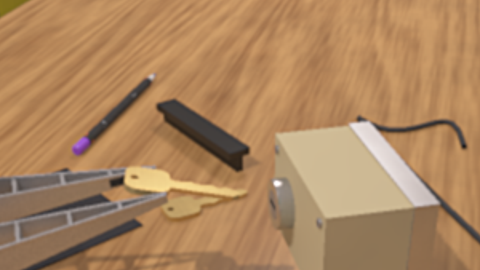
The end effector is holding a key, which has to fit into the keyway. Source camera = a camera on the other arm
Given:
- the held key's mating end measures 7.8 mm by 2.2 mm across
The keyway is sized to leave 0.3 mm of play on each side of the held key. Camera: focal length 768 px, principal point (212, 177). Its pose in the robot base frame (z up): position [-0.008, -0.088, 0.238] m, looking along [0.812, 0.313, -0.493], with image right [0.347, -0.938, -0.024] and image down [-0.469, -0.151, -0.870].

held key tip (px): (238, 195)
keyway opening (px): (273, 204)
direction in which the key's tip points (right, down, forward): [0.98, 0.14, 0.14]
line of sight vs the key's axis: 80 deg
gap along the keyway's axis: 13.4 mm
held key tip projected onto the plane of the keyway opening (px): (266, 191)
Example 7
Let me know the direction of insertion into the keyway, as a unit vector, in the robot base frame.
[0.52, -0.86, 0.00]
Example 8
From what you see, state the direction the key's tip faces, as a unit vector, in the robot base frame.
[0.39, -0.90, -0.22]
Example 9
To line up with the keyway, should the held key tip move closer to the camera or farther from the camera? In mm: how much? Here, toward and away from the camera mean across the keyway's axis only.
Hard to tell from this view: probably between 15.0 mm closer and 1.0 mm closer. A closer look or another angle would help.
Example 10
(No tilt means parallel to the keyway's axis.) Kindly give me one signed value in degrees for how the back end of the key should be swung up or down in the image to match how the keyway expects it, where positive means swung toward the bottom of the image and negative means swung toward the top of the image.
+15°
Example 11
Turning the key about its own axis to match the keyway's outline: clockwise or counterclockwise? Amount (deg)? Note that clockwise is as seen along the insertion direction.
Hard to tell from this view: probably between 38 deg clockwise and 7 deg counterclockwise. I'd look again from closer, or from another side.
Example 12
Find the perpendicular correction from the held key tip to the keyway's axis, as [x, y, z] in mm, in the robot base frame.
[-9.6, -5.8, -0.3]
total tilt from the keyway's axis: 15 deg
